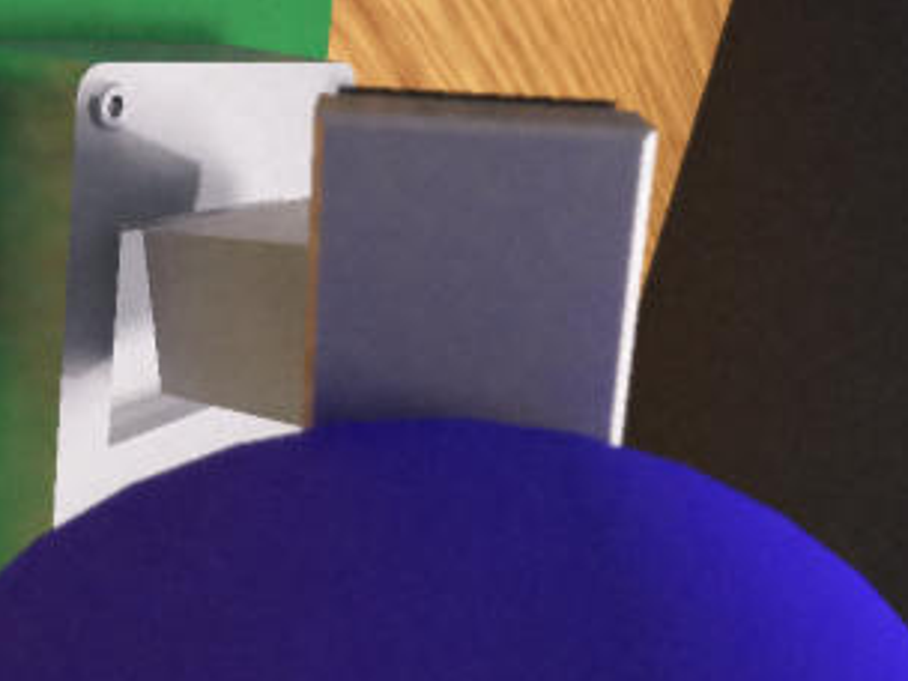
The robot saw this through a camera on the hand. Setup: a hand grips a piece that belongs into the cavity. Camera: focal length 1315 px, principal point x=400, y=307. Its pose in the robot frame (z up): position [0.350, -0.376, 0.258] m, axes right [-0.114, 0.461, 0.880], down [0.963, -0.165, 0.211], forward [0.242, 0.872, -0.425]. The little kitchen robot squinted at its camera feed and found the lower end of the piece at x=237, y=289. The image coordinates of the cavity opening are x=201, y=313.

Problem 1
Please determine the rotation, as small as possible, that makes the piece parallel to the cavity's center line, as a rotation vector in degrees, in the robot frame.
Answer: [-16, 9, 0]
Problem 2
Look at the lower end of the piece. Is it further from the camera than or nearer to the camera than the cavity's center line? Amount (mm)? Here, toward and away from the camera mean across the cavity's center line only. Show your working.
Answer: Leading end at x=237, y=289, cavity at x=201, y=313
Gap along the axis ≈ 9.0 mm
Pushed straight in, it lands at x=188, y=277
Its miss has a component of 21.7 px nearer to the camera
Scale that way ≈ 3.65 px/mm
Offset = 21.7 / 3.65 = 5.9 mm
Answer: Nearer, 5.9 mm
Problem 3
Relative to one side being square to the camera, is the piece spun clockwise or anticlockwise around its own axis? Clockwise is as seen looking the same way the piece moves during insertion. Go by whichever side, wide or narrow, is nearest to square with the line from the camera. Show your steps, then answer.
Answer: Across its leading end, its midline runs from x=229, y=216 to x=244, y=360
Square to the camera, that would run from x=247, y=216 to x=226, y=362
So it's rolled about 18° anticlockwise
Answer: Anticlockwise
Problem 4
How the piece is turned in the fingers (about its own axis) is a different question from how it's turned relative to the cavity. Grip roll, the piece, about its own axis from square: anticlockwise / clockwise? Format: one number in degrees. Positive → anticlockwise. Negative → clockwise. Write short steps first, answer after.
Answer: Across its leading end, its midline runs from x=229, y=216 to x=244, y=360
Square in the fingers, that would run from x=231, y=216 to x=243, y=361
So it's rolled about 1° anticlockwise
Answer: 1
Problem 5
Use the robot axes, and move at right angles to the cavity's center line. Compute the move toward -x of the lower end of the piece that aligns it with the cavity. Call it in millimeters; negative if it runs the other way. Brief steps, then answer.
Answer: Move toward the bottom of the picture ≈ 4.9 mm, along [0.95, -0.30, 0.00]
Move further from the camera ≈ 6.0 mm, along [0.30, 0.95, 0.00]
x: 4.9 × 0.95 + 6.0 × 0.3 = 6.5 mm
Answer: -6.5
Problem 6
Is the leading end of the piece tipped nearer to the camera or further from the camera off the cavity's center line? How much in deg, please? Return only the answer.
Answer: Further, 18 degrees
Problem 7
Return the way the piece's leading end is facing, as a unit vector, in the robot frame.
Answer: [0.15, 0.28, -0.95]
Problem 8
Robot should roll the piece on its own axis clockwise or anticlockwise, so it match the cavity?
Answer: clockwise
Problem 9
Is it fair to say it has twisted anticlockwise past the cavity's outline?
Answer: Yes
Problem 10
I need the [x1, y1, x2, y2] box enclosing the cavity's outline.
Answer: [116, 208, 276, 433]
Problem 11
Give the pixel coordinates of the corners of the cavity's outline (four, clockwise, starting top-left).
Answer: x=129, y=235, x=276, y=208, x=261, y=377, x=116, y=433
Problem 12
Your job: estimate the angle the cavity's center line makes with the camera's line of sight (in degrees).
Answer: 57 degrees
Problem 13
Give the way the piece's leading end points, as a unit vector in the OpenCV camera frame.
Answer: [-0.72, -0.10, 0.68]
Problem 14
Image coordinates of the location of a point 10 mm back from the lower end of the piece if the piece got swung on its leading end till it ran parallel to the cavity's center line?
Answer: x=293, y=303
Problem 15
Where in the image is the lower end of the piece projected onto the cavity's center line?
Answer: x=249, y=326
